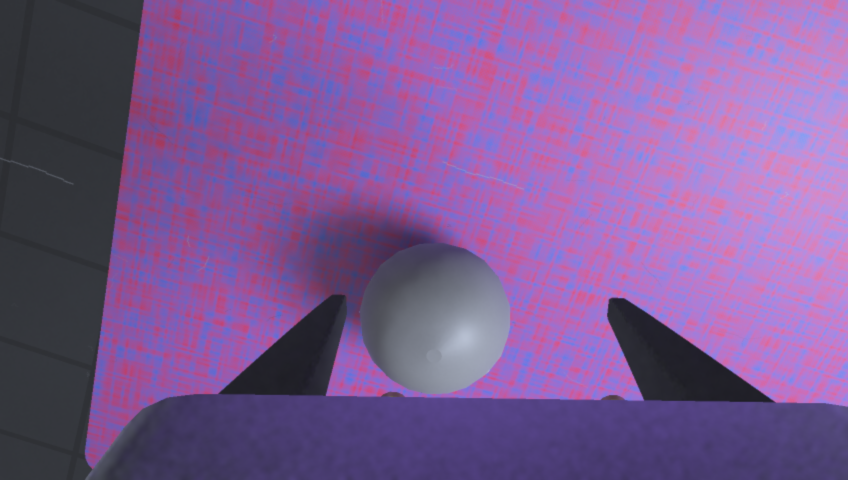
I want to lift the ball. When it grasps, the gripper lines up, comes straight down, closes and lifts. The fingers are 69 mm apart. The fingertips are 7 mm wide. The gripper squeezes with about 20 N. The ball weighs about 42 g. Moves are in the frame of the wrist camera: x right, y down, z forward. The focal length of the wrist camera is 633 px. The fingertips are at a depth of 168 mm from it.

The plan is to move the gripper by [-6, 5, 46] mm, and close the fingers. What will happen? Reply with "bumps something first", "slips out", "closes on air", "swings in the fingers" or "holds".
holds

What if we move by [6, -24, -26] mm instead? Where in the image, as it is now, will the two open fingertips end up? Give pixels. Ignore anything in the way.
[359, 208] and [669, 210]

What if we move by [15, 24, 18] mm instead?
[404, 381] and [641, 385]

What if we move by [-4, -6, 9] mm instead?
[336, 278] and [583, 280]

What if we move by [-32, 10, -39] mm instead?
[166, 375] and [506, 380]
